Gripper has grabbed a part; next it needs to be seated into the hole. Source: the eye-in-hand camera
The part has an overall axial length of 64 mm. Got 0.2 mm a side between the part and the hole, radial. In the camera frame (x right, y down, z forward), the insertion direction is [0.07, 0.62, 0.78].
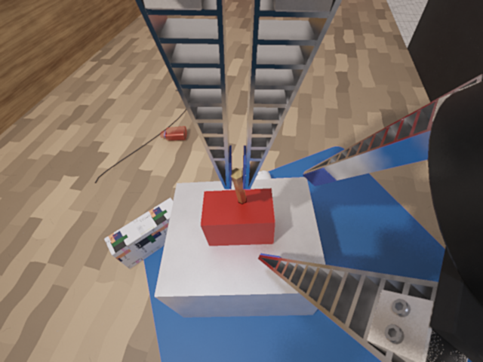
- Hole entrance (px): (242, 200)
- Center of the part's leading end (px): (242, 199)
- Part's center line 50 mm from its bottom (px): (238, 180)
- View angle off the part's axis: 14°
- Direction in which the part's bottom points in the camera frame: [0.06, 0.31, 0.95]
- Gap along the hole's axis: 1.6 mm
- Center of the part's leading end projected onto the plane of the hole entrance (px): (242, 200)
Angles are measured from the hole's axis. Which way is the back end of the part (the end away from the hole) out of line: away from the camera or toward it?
Toward it
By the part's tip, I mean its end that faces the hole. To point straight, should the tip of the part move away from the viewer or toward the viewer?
toward
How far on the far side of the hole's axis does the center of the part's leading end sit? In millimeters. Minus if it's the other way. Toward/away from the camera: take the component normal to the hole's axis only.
-0.2
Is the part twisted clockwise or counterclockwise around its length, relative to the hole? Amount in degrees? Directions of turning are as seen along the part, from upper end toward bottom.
Unclear from this view: somewhere between 6° clockwise and 27° counterclockwise. I'd look again from closer, or from another side.
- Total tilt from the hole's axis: 20°
